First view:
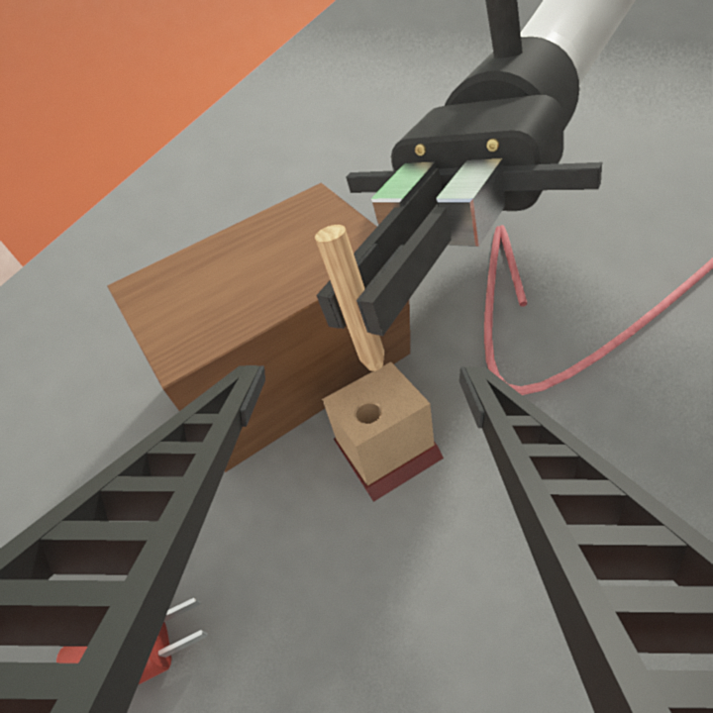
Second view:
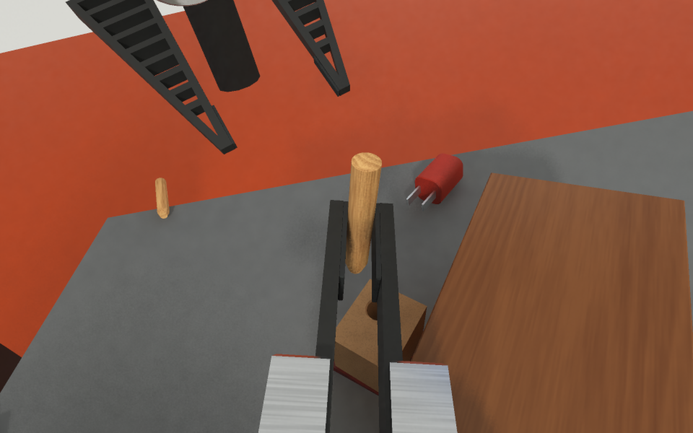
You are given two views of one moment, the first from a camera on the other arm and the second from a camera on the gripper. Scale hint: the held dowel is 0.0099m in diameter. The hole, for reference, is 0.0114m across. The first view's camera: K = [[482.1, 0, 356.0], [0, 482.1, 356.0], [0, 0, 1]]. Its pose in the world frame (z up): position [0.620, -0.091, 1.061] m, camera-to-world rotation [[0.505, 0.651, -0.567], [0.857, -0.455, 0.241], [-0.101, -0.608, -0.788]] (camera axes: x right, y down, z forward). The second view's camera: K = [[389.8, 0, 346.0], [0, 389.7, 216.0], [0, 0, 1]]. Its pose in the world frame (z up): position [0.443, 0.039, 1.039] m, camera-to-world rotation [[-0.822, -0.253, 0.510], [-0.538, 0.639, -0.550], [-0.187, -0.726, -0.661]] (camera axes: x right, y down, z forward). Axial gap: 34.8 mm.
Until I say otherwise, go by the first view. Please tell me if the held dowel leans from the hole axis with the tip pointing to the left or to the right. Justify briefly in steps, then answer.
Tip at [375, 365]
50 mm back along its center line: [337, 255]
If it were straight, that would be at [353, 257]
The difference has a component of 14.4 px to the left
At about 3.14 px/mm, that's 14.4 / 3.14 = 4.6 mm
Its back end leans asin(4.6 / 50) = 5° that way, so its tip points to the right
Final answer: right

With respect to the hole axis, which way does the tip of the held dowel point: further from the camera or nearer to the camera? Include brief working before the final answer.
If it were straight, the held dowel would be seen about 44° from end-on
It's seen about 48° from end-on
Its back end leans 48 - 44 = 4° further from the camera, so its tip points nearer to the camera
Final answer: nearer

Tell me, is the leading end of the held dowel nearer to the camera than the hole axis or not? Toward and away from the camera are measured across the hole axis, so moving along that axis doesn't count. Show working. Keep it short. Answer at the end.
The first view: tip at [375, 365], hole at [368, 412]
The second view: tip at [355, 267], hole at [378, 309]
Let g be the gap along the axis, d the offset away from the first view's camera, and s the offset to the right in the first view
s ≈ 7.3 mm
In the first view it looks 16.9 mm out along the axis: 0.62 g + 0.78 d - 0.02 s = 16.9
In the second view it looks 17.4 mm out along the axis: 0.5 g - 0.68 d - 0.54 s = 17.4
Solving: g = 34.8 mm, d = -5.8 mm
Final answer: yes

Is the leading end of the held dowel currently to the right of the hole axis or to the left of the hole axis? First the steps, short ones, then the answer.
Tip at [375, 365], hole at [368, 412]
Gap along the axis ≈ 34.8 mm
Pushed straight in, it lands at [386, 419]
Its miss has a component of 16.5 px to the right
Scale that way ≈ 2.25 px/mm
Offset = 16.5 / 2.25 = 7.3 mm
Final answer: right
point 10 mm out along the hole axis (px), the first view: [364, 398]
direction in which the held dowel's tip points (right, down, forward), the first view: [0.27, 0.72, 0.64]
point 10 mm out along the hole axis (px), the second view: [377, 298]
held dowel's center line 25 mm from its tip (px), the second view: [359, 229]
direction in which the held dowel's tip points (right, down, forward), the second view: [-0.05, 0.68, 0.73]
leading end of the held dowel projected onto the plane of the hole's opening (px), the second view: [359, 309]
